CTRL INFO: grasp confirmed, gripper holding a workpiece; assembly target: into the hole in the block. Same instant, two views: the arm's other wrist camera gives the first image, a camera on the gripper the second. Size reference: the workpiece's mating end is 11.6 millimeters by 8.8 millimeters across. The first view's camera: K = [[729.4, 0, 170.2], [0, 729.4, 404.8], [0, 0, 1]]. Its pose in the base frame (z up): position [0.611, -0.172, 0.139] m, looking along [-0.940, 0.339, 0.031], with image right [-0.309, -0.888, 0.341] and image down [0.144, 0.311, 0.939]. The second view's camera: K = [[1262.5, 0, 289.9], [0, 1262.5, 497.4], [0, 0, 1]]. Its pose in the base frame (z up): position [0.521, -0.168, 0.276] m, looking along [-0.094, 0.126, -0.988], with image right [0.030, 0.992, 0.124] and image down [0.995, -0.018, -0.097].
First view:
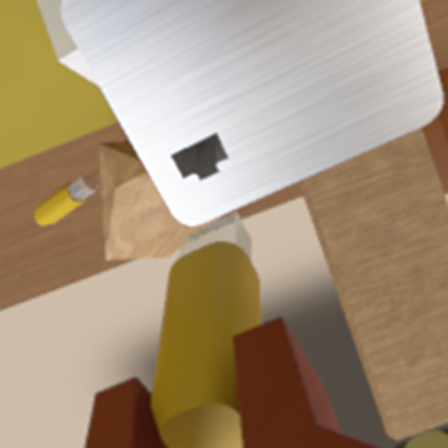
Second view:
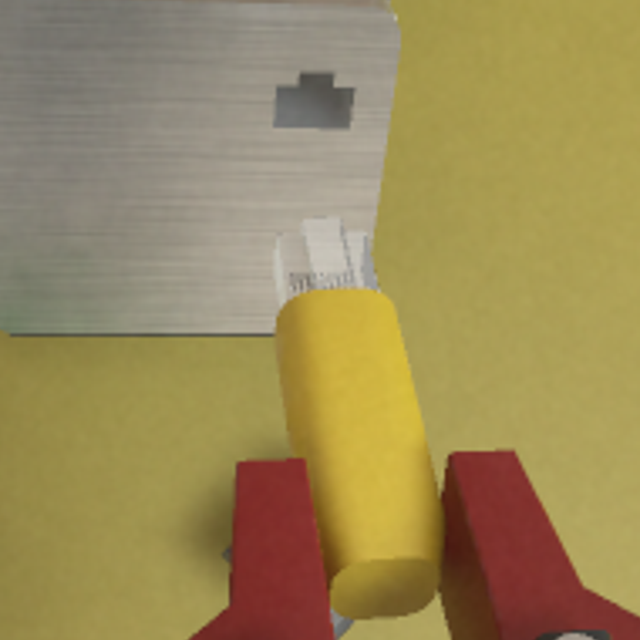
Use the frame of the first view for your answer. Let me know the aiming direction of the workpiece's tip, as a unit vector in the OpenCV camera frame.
[0.07, -0.66, 0.75]
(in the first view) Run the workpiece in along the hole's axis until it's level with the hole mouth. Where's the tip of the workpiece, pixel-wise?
(212, 147)
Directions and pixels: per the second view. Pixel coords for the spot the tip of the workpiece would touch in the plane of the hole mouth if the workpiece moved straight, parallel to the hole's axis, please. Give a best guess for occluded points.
(289, 111)
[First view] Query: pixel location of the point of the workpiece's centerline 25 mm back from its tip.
(212, 311)
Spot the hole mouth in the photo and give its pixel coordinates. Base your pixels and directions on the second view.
(313, 107)
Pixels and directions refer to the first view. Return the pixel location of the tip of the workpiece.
(216, 237)
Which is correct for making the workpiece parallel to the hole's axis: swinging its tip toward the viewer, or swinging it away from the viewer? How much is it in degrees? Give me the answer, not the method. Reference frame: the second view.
5° away
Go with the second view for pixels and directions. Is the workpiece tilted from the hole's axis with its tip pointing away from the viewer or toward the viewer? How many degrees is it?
5° toward
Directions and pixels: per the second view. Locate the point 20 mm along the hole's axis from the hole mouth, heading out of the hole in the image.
(330, 177)
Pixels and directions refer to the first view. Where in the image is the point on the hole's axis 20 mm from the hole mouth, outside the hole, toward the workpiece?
(200, 201)
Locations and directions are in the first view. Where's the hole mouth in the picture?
(199, 156)
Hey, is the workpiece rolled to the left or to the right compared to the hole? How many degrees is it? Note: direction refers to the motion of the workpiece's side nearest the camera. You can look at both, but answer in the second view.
2° left
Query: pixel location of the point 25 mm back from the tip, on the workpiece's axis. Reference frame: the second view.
(345, 385)
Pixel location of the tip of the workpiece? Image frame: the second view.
(319, 250)
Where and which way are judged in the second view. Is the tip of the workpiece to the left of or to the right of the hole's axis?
left
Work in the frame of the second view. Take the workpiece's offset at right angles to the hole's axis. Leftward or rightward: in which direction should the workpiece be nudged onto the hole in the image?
Rightward
